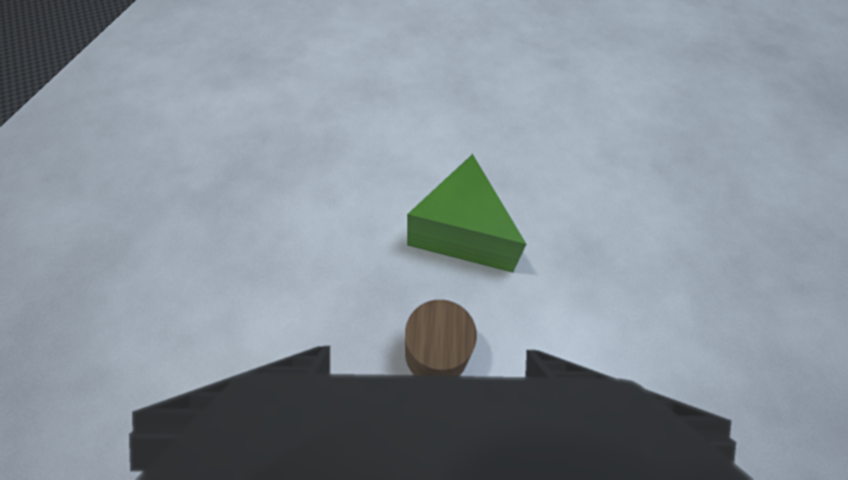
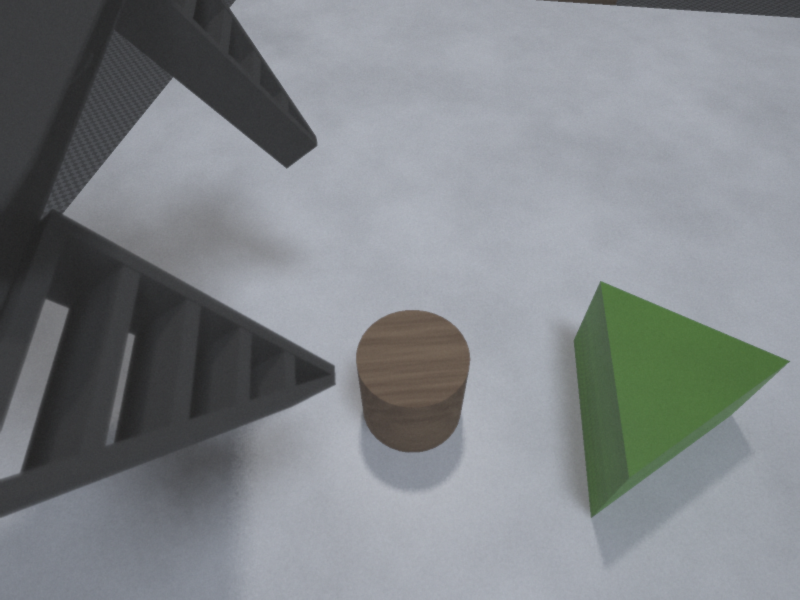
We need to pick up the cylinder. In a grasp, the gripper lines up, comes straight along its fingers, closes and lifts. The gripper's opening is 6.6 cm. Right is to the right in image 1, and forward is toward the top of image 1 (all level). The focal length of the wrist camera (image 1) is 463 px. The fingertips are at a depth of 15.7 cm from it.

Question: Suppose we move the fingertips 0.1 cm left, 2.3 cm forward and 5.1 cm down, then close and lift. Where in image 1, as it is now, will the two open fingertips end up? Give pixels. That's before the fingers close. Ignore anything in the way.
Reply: (348, 340) and (492, 343)

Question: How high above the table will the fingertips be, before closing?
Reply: 1.9 cm

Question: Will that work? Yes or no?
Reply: Yes

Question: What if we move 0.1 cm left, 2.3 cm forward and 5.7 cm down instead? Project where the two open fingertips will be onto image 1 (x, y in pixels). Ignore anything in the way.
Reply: (349, 344) and (489, 347)

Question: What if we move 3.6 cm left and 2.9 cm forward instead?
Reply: (237, 282) and (419, 286)

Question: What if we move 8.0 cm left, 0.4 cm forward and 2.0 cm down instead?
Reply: (122, 363) and (300, 367)
